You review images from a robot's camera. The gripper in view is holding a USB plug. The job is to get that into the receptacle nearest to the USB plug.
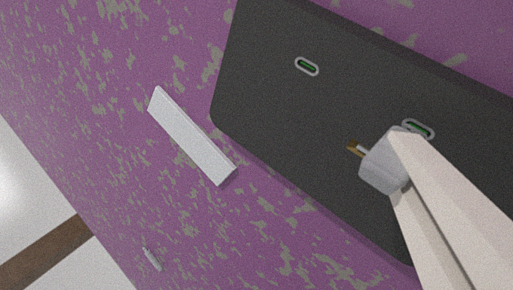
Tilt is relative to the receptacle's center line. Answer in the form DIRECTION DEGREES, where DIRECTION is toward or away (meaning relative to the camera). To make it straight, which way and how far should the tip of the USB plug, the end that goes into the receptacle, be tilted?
toward 2
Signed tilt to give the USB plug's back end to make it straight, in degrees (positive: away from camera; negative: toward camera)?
+2°
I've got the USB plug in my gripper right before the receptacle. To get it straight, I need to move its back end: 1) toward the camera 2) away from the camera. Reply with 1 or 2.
2
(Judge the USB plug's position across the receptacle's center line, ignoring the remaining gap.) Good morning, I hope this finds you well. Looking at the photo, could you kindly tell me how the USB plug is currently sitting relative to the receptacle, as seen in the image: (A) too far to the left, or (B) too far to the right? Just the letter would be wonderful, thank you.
A
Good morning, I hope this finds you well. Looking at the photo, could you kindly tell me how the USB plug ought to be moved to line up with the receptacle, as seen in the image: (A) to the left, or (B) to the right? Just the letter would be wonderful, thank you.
B
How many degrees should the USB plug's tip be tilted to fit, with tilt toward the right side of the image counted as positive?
-6°
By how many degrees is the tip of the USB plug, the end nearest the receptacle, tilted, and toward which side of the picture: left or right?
6° to the right
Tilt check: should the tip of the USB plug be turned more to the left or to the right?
left
